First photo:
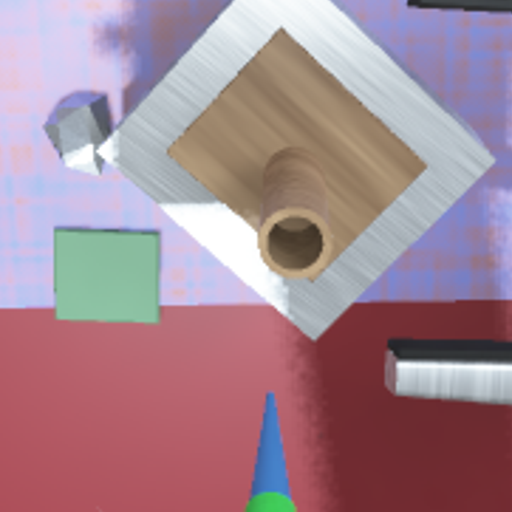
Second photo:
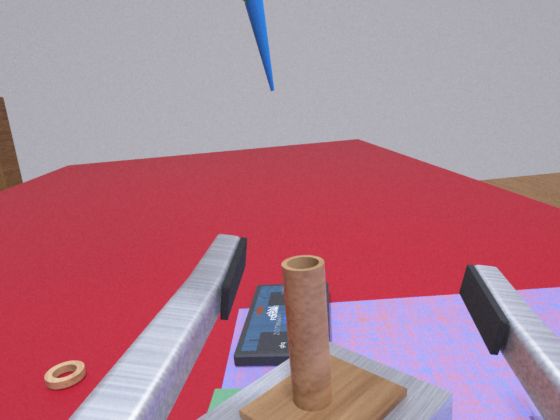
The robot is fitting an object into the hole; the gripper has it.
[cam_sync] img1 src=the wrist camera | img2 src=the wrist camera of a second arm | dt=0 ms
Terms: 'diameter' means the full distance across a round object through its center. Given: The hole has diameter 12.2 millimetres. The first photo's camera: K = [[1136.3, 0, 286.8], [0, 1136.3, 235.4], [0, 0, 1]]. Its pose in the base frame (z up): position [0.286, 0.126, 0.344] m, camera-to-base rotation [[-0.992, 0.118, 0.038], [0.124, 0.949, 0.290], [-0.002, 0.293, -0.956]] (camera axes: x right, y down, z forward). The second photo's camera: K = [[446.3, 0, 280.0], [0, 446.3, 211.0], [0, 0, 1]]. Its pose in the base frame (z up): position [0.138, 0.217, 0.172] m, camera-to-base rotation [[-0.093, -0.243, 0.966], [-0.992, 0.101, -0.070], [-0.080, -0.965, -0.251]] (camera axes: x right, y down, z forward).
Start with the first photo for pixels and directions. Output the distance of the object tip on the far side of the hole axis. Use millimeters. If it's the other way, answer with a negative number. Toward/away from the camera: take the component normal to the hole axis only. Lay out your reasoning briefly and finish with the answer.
The first photo: tip at [270, 394], hole at [294, 243]
The second photo: tip at [272, 90], hole at [302, 262]
Let g be the gap along the axis, d the offset away from the first photo's camera, and s the offset to the right in the first photo
s ≈ -4.2 mm
In the first photo it looks 24.7 mm out along the axis: 0.3 g + 0.95 d + 0.03 s = 24.7
In the second photo it looks 60.3 mm out along the axis: 0.93 g + 0.01 d - 0.36 s = 60.3
Solving: g = 63.1 mm, d = 6.2 mm
Final answer: 6.2

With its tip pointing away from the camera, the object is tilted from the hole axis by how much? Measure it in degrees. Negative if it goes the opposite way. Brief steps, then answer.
If it were straight, the object would be seen about 25° from end-on
It's seen about 32° from end-on
Its back end leans 32 - 25 = 7° away from the camera, so its tip points toward the camera
Final answer: -7

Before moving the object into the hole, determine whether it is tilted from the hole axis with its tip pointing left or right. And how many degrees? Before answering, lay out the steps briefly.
Tip at [270, 394]
20 mm back along its center line: [270, 467]
If it were straight, that would be at [268, 452]
The difference has a component of 2.2 px right
At about 6.79 px/mm, that's 2.2 / 6.79 = 0.3 mm
Its back end leans asin(0.3 / 20) = 1° that way, so its tip points left
Final answer: Left, 1°

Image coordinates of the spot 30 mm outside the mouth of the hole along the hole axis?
[295, 290]

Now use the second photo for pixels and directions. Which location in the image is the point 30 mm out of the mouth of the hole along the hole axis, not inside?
[297, 184]

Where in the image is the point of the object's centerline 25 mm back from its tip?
[256, 15]

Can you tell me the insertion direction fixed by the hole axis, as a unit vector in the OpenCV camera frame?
[0.08, 0.96, 0.25]

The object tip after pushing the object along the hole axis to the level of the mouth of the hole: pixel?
[286, 259]

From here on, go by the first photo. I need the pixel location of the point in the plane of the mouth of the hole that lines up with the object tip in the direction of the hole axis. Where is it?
[275, 270]

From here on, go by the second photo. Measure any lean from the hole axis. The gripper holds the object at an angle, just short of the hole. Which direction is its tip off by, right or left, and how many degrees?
Right, 7 degrees
